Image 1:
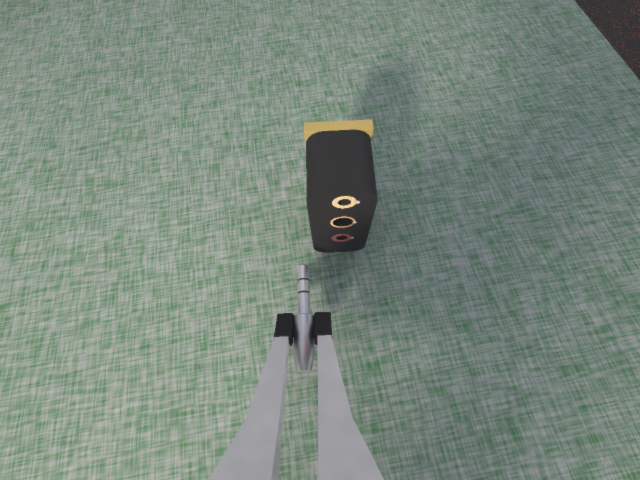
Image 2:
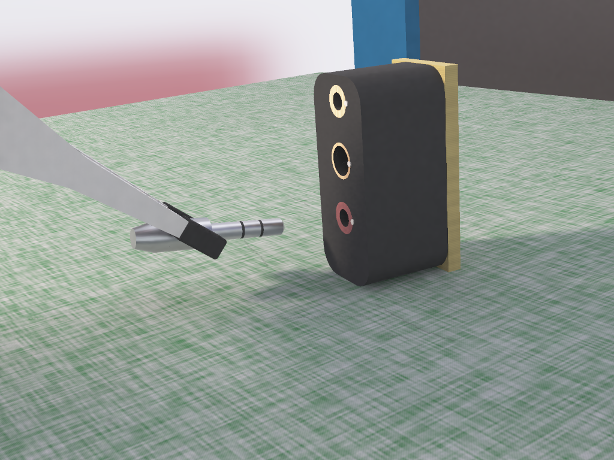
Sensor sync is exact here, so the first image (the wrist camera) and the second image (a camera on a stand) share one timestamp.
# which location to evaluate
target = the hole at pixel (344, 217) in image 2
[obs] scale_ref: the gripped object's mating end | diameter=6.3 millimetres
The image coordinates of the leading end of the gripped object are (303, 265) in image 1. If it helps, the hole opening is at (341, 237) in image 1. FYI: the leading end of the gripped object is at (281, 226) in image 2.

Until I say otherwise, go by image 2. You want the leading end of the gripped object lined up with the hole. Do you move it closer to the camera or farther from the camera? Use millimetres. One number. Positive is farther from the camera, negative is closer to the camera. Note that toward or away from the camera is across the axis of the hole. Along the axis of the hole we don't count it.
-23.4
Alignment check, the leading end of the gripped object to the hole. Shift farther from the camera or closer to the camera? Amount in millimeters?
23.4 mm closer
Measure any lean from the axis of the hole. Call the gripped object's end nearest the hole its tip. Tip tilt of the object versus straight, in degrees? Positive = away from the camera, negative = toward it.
+3°
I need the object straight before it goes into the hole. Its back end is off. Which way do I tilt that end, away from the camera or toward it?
Away from the camera.
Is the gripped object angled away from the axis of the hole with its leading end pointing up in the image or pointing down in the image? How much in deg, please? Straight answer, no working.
7 degrees down
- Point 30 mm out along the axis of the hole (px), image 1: (344, 288)
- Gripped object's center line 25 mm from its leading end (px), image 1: (303, 307)
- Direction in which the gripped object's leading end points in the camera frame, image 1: [-0.03, -0.87, 0.50]
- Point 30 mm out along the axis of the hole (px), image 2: (268, 234)
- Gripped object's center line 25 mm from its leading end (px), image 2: (219, 231)
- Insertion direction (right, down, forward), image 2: [0.88, -0.20, 0.43]
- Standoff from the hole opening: 14.2 mm
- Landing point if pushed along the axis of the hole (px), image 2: (315, 219)
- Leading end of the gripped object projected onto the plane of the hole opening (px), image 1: (303, 243)
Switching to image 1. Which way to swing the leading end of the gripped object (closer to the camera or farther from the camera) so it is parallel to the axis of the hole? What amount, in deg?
8 degrees closer
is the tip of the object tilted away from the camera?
yes
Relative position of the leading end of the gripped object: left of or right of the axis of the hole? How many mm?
22.7 mm left
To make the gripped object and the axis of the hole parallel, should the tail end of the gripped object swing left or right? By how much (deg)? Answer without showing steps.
0 degrees
